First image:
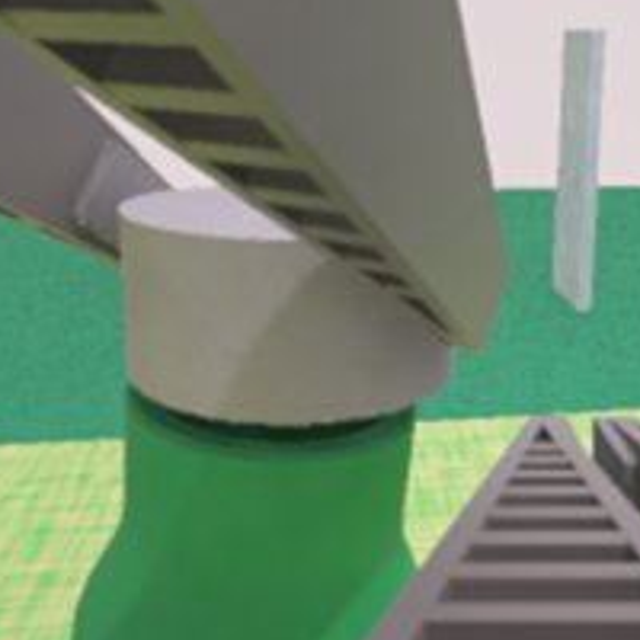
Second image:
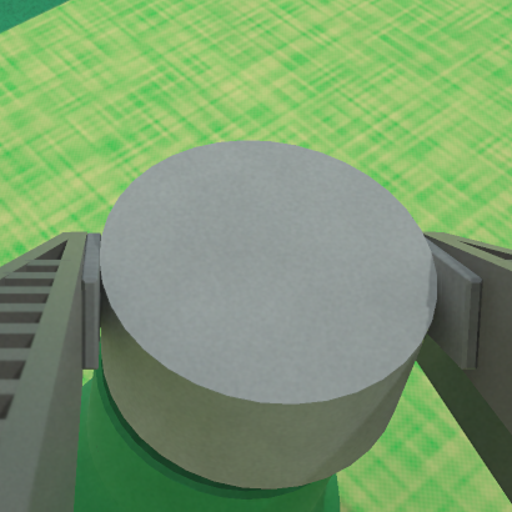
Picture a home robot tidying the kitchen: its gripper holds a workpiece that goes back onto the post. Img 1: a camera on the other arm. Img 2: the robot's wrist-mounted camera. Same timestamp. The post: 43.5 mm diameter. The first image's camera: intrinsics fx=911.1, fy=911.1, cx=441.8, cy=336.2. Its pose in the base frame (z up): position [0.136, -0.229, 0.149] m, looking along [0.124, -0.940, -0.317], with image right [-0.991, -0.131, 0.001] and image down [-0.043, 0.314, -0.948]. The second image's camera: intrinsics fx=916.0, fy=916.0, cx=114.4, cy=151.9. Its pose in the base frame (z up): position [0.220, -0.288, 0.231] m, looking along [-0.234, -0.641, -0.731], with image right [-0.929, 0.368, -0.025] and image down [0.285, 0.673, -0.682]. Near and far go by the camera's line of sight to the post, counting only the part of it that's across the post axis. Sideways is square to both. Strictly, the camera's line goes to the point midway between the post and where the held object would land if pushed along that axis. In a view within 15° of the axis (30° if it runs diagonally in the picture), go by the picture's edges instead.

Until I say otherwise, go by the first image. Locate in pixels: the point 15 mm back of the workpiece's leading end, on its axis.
(295, 265)
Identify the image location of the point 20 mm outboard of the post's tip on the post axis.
(286, 261)
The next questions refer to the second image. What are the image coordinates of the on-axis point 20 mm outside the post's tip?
(253, 293)
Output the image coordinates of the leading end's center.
(249, 347)
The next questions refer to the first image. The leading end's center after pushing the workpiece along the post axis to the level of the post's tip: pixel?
(293, 392)
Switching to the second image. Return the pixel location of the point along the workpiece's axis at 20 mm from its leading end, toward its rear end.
(263, 269)
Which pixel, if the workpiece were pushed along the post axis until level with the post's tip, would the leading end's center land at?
(243, 363)
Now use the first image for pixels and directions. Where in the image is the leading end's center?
(295, 363)
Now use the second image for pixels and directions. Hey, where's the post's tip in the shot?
(228, 367)
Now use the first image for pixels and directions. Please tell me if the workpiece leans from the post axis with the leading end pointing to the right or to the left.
right
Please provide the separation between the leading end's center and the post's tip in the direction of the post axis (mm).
5 mm
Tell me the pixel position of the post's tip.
(276, 388)
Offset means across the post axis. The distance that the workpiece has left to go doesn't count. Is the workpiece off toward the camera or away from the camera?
toward the camera
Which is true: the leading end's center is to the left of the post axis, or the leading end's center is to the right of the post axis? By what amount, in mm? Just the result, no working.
right, 3 mm
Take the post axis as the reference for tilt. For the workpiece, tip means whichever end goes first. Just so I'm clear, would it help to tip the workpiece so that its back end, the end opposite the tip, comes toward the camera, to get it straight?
Yes
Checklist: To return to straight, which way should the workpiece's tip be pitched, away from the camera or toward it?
The tip should be pitched 3° away from the camera.
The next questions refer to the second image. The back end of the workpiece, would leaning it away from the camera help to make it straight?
Yes
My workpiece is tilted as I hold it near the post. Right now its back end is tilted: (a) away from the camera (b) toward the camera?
b
